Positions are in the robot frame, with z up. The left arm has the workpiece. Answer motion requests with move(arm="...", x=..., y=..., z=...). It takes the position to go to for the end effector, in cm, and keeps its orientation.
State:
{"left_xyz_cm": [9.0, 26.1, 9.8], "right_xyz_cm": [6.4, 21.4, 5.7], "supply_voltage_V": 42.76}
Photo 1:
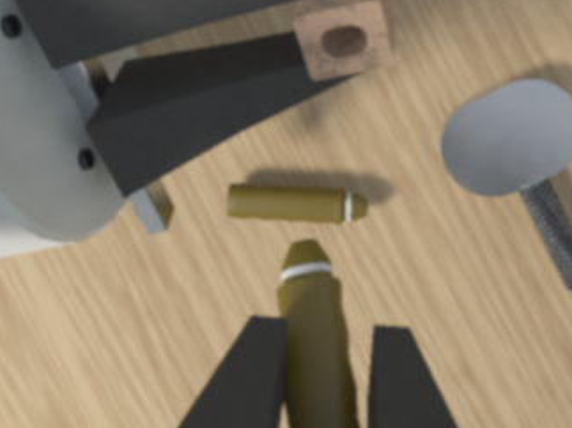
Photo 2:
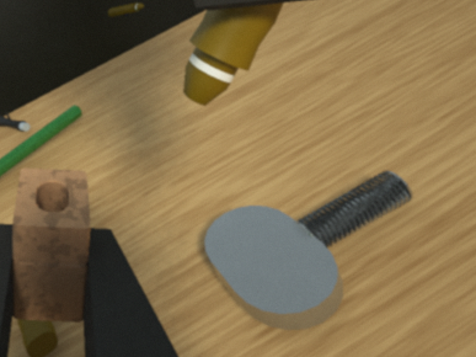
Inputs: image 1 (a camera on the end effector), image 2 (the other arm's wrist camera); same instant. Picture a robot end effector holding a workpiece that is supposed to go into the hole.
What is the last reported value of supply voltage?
42.76 V
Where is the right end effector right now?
[6.4, 21.4, 5.7]
